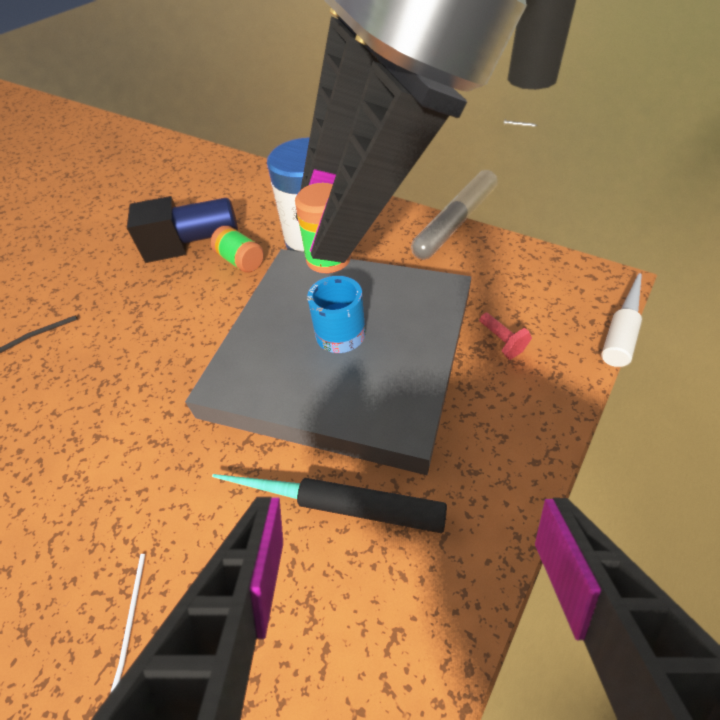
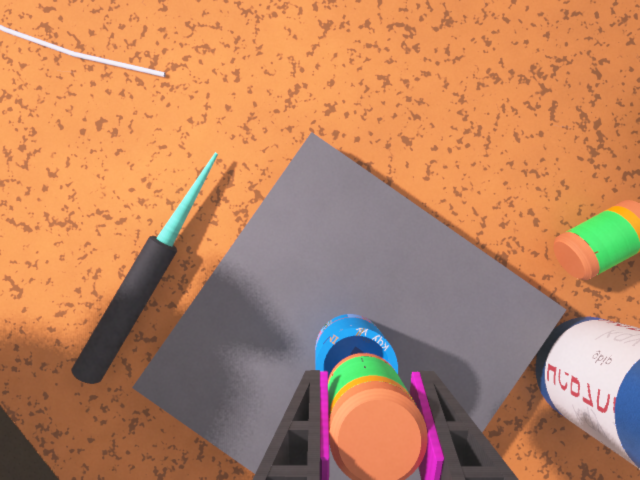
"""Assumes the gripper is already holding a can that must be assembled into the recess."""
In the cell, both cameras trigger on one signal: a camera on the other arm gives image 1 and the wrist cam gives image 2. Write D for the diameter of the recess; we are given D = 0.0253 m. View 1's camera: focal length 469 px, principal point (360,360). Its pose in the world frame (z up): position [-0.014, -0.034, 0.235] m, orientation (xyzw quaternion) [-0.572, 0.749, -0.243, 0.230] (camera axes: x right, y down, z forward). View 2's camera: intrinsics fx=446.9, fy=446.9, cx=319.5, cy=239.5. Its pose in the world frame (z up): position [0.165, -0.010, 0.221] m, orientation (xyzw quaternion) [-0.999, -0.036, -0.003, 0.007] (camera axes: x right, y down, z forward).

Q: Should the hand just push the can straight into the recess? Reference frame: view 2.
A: Yes. It's lined up and straight, so slide it straight in.
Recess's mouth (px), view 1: (334,294)
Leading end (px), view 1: (329,260)
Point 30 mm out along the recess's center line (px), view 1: (328,251)
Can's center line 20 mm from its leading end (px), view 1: (324,229)
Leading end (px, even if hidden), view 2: (363,388)
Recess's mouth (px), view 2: (356,369)
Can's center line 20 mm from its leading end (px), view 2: (370,411)
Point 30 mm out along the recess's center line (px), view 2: (365,395)
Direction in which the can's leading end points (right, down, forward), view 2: [0.00, 0.01, 1.00]
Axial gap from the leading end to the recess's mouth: 24 mm
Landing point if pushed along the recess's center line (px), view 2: (356,368)
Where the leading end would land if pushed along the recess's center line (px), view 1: (333,294)

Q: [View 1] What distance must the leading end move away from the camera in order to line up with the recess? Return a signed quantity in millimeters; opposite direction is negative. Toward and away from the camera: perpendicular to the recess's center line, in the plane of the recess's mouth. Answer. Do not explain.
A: 0
